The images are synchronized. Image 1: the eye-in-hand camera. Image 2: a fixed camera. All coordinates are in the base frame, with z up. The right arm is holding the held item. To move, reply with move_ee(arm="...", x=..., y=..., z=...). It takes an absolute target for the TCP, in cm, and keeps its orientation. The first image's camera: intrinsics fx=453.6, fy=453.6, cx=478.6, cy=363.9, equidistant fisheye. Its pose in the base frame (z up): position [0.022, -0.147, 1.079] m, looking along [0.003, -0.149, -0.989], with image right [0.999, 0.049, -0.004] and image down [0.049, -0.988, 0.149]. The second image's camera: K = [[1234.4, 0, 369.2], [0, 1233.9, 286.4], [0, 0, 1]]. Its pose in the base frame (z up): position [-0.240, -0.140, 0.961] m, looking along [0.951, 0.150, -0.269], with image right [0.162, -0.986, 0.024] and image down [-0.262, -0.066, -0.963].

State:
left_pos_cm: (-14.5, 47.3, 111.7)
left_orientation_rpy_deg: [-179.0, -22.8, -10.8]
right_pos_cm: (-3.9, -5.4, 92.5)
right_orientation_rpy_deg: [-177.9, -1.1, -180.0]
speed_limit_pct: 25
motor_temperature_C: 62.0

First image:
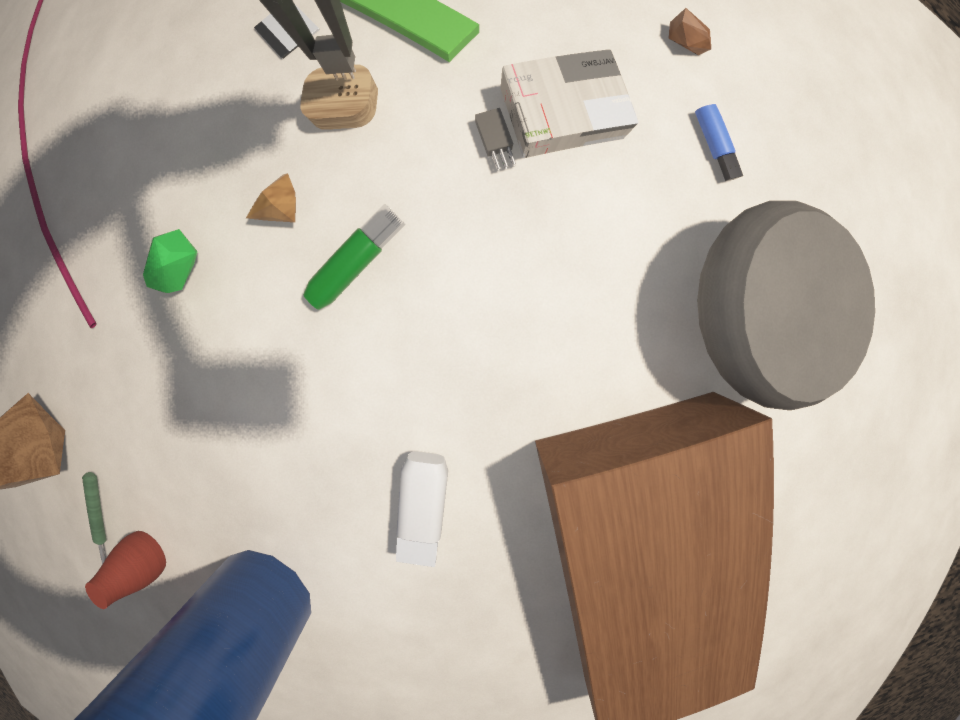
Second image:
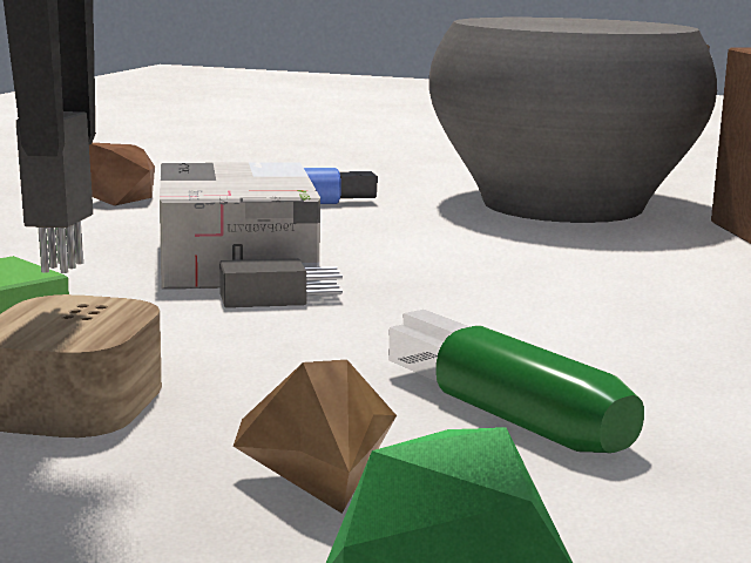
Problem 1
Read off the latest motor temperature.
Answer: 62.0 C

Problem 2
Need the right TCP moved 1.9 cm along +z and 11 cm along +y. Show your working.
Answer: Now at (-3.9, -5.4, 92.5)
Move by (0.0, 11.0, 1.9)
x: -3.9 + 0.0 = -3.9
y: -5.4 + 11.0 = 5.6
z: 92.5 + 1.9 = 94.4
=> move_ee(arm="right", x=-3.9, y=5.6, z=94.4)

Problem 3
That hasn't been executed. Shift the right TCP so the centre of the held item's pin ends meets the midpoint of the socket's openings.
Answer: move_ee(arm="right", x=-4.0, y=-5.8, z=91.7)
